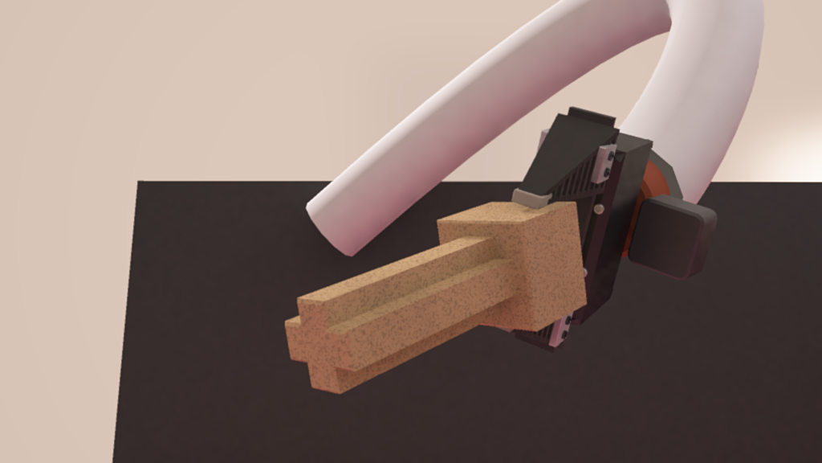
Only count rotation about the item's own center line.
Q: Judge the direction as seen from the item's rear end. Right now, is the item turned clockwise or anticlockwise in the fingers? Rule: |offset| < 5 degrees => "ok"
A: Clockwise
